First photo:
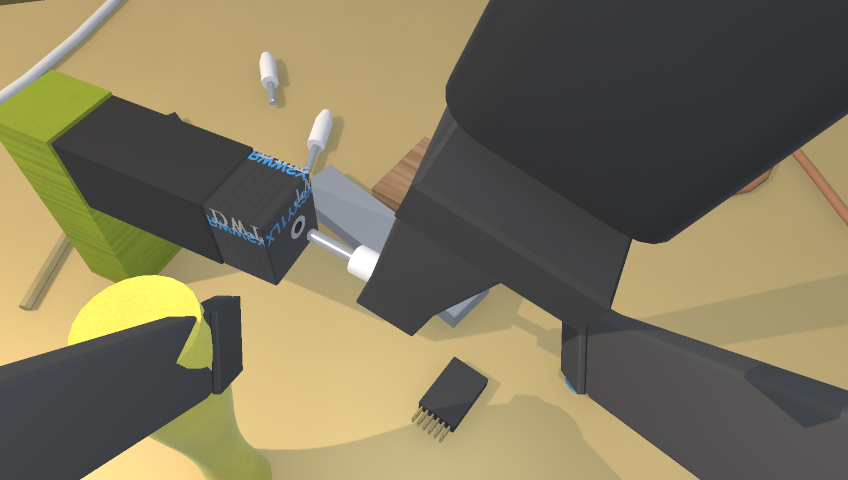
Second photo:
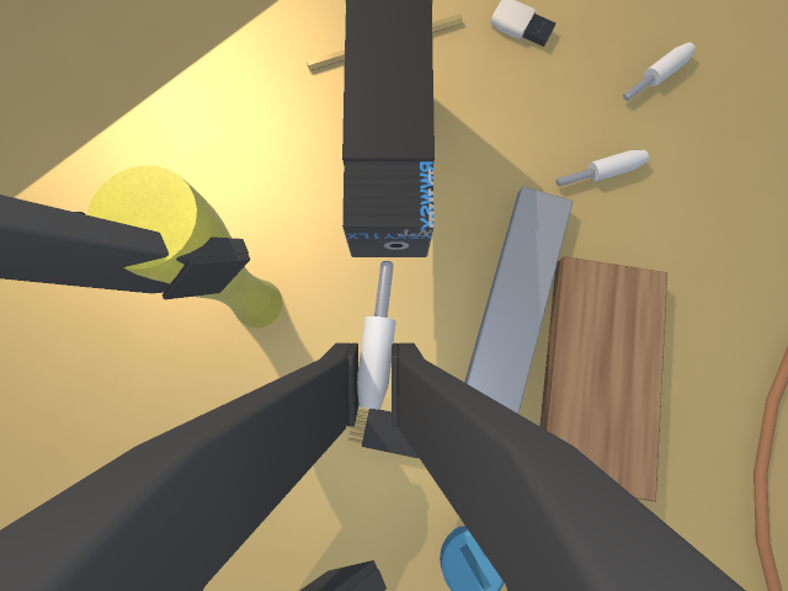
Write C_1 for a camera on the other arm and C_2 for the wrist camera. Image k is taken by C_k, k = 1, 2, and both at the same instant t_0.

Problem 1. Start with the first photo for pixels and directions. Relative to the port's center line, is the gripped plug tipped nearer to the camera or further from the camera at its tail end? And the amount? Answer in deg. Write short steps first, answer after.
Tip at (309, 233)
20 mm back along its center line: (362, 261)
If it were straight, that would be at (365, 256)
The difference has a component of 1.2 px nearer to the camera
At about 1.02 px/mm, that's 1.2 / 1.02 = 1.2 mm
Its tail end leans asin(1.2 / 20) = 3° that way, so its tip points further from the camera
Answer: nearer, 3°
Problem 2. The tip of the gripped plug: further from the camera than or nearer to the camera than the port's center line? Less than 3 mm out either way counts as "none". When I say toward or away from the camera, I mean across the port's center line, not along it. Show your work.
The first photo: tip at (309, 233), port at (298, 227)
The second photo: tip at (387, 262), port at (396, 245)
Let g be the gap along the axis, d the offset away from the first photo's camera, and s the offset downward in the first photo
s ≈ 0.6 mm
In the first photo it looks 4.0 mm out along the axis: 0.91 g + 0.42 d = 4.0
In the second photo it looks -2.7 mm across the axis (right is positive): 0.53 d - 0.85 s = -2.7
Solving: g = 6.3 mm, d = -4.1 mm
Answer: nearer
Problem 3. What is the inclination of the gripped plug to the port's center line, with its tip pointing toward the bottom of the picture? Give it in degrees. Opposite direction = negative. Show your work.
Tip at (309, 233)
20 mm back along its center line: (362, 261)
If it were straight, that would be at (365, 256)
The difference has a component of 6.4 px toward the bottom of the picture
At about 3.29 px/mm, that's 6.4 / 3.29 = 1.9 mm
Its tail end leans asin(1.9 / 20) = 5° that way, so its tip points toward the top of the picture
Answer: -5
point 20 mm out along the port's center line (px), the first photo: (352, 249)
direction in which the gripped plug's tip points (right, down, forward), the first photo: [-0.85, -0.43, 0.29]
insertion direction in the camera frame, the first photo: [-0.91, -0.35, 0.23]
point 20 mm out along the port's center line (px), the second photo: (396, 307)
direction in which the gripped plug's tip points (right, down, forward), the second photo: [0.11, -0.97, 0.21]
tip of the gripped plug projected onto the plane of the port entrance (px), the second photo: (387, 242)
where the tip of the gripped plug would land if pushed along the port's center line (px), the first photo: (292, 226)
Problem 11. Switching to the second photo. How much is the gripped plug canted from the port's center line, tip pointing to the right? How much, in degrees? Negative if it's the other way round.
7
